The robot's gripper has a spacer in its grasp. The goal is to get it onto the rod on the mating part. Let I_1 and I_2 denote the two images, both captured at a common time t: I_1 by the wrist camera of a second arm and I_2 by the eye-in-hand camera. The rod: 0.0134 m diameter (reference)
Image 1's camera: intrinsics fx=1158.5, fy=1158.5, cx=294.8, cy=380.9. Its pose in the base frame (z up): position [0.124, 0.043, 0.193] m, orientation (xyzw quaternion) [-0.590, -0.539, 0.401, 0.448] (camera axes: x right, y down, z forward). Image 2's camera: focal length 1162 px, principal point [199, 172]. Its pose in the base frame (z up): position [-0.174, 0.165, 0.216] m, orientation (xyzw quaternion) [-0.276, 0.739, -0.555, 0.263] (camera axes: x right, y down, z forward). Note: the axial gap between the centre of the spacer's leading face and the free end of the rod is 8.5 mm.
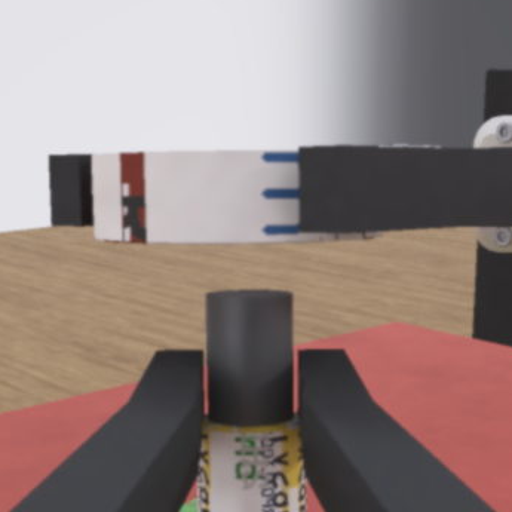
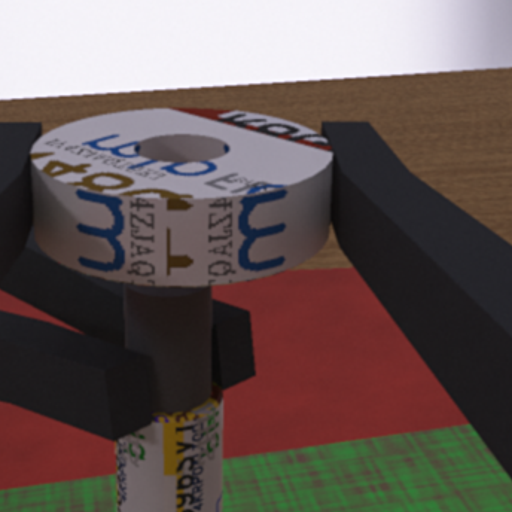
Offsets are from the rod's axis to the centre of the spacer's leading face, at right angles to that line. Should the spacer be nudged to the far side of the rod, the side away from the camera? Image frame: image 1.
No
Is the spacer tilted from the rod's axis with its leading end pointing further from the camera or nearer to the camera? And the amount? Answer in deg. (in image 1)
0°
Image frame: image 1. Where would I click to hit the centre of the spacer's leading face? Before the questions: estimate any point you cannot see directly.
[239, 237]
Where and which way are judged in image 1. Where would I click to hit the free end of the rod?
[249, 293]
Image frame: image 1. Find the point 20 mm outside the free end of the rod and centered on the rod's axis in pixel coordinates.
[247, 160]
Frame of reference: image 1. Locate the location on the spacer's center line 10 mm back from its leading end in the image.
[238, 170]
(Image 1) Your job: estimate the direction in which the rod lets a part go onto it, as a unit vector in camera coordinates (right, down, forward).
[0.01, 0.99, 0.17]
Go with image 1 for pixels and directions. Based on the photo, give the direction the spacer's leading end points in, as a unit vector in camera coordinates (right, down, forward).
[0.01, 0.99, 0.17]
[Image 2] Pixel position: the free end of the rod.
[167, 278]
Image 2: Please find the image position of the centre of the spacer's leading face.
[182, 227]
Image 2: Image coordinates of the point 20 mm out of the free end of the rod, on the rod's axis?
[167, 153]
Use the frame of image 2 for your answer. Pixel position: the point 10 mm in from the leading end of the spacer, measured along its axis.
[181, 163]
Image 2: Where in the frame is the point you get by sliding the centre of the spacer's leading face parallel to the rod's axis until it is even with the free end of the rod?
[182, 279]
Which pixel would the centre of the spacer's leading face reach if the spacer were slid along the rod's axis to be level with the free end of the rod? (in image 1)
[240, 292]
